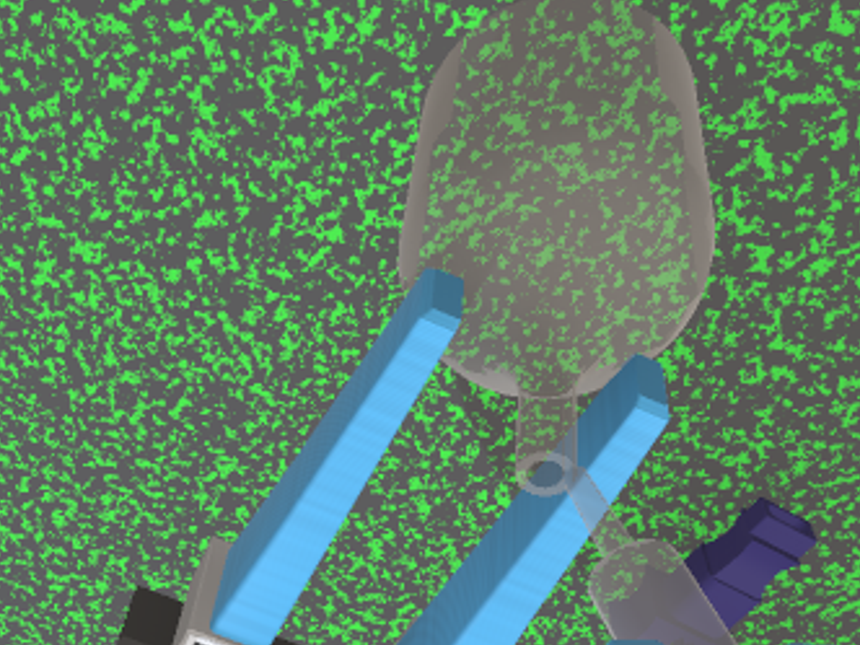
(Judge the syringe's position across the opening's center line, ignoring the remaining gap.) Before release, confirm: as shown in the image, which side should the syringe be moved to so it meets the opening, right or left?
Left
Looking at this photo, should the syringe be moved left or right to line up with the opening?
It should be moved left.
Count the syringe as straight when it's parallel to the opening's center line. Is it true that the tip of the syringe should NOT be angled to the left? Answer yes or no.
yes
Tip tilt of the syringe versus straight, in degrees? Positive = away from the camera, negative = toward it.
+2°
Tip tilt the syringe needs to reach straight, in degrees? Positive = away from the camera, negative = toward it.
-2°
